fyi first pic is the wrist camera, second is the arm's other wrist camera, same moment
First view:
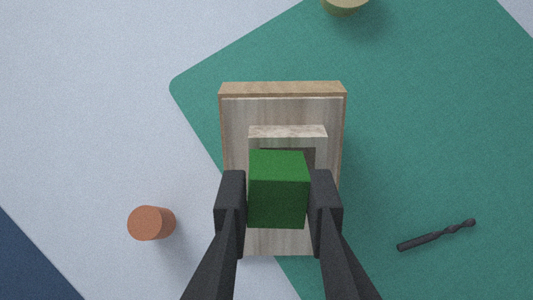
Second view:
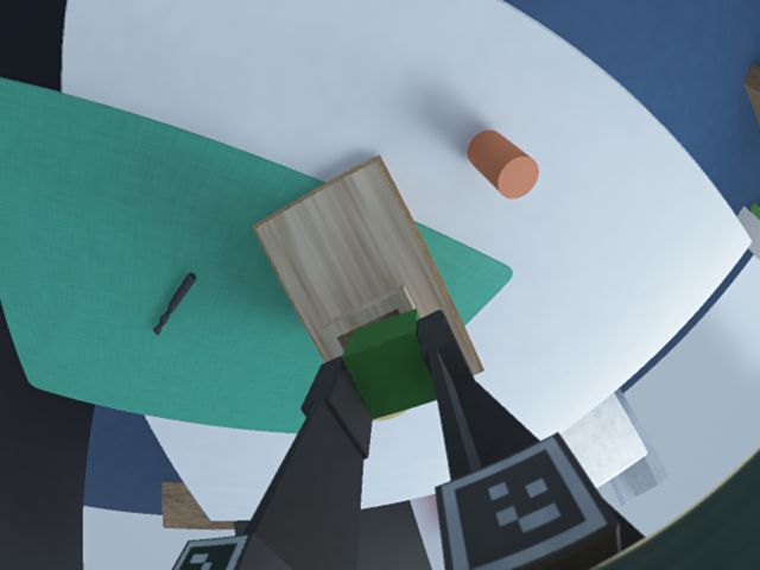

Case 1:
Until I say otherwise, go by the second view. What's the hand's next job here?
Tilt the held block's rear end 3 degrees to the right, pivoting on its leading end. Twist it 5 degrees anticlockwise, as seen from its rear end. Move the held block 6.4 mm to the left and 3.4 mm further from the camera. Then push it straight in.

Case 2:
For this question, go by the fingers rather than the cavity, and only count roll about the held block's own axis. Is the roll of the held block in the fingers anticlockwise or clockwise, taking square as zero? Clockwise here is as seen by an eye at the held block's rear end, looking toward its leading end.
Clockwise
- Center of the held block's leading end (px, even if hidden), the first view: (274, 172)
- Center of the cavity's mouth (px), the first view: (287, 171)
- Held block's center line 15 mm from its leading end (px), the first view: (275, 187)
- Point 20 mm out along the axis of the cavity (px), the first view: (289, 192)
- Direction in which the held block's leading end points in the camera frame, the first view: [-0.05, -0.44, 0.90]
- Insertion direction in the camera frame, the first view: [0.01, -0.44, 0.90]
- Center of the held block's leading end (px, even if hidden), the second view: (397, 348)
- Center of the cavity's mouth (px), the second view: (382, 352)
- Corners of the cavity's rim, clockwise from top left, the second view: (336, 337), (397, 308), (427, 367), (368, 393)
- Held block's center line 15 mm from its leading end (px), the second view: (395, 362)
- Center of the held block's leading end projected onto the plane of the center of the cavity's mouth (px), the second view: (397, 347)
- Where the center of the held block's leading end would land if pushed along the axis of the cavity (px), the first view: (273, 171)

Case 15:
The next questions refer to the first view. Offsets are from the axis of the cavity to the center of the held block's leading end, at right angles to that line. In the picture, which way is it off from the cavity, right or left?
left
